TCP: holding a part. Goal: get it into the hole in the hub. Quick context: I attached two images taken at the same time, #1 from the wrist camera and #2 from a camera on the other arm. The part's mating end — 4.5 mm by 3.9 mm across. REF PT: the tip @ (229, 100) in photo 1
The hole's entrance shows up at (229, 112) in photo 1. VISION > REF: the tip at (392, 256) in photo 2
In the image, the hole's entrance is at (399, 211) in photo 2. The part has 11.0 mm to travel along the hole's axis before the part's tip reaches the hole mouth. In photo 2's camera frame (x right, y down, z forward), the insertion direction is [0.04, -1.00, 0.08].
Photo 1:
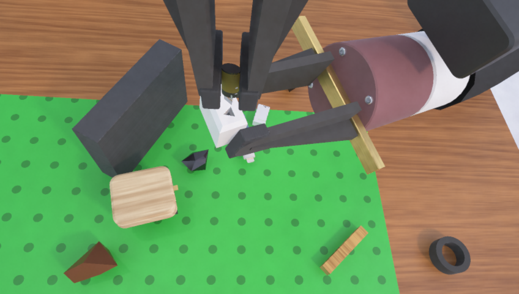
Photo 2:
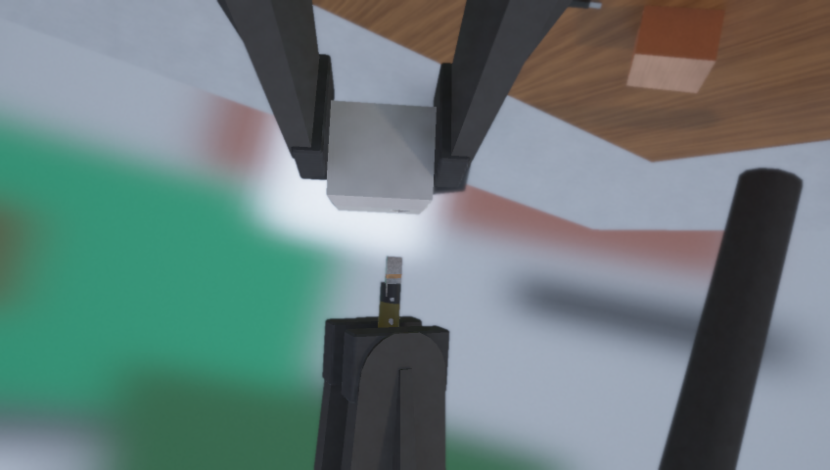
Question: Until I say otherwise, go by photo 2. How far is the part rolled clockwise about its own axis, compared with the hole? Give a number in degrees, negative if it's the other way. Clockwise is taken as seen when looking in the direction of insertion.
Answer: 34

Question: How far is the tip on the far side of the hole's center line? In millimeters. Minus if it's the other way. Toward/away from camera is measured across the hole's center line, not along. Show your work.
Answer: Photo 2: tip at (392, 256), hole at (399, 211)
Photo 1: tip at (229, 100), hole at (229, 112)
Let g be the gap along the axis, d the offset away from photo 2's camera, and s the offset to the right in photo 2
s ≈ -1.1 mm
In photo 2 it looks 11.0 mm out along the axis: 0.99 g + 0.12 d = 11.0
In photo 1 it looks -1.2 mm across the axis (right is positive): -0.79 d + 0.61 s = -1.2
Solving: g = 11.0 mm, d = 0.7 mm
Answer: 0.7

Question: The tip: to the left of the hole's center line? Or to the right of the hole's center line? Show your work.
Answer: Tip at (392, 256), hole at (399, 211)
Gap along the axis ≈ 11.0 mm
Pushed straight in, it lands at (394, 211)
Its miss has a component of 4.7 px to the left
Scale that way ≈ 4.14 px/mm
Offset = 4.7 / 4.14 = 1.1 mm
Answer: Left

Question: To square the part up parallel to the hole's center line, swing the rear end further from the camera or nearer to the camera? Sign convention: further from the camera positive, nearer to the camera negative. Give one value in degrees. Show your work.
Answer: If it were straight, the part would be seen about 88° from end-on
It's seen about 93° from end-on
Its rear end leans 93 - 88 = 5° further from the camera, so its tip points nearer to the camera
Answer: -5

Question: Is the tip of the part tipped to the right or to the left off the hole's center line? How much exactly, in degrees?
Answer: Right, 1°
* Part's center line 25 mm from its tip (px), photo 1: (231, 71)
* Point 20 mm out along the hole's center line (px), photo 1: (234, 92)
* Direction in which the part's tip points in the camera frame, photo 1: [-0.10, 0.29, 0.95]
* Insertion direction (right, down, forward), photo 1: [-0.19, 0.31, 0.93]
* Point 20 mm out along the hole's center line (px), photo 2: (395, 294)
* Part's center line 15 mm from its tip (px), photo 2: (388, 318)
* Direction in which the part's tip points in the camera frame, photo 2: [0.06, -1.00, -0.01]
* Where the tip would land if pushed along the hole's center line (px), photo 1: (227, 110)

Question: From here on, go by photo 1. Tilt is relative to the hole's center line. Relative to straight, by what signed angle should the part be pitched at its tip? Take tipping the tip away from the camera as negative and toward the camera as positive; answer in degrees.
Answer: +3°

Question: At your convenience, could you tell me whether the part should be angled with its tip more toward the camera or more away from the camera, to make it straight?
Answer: Toward
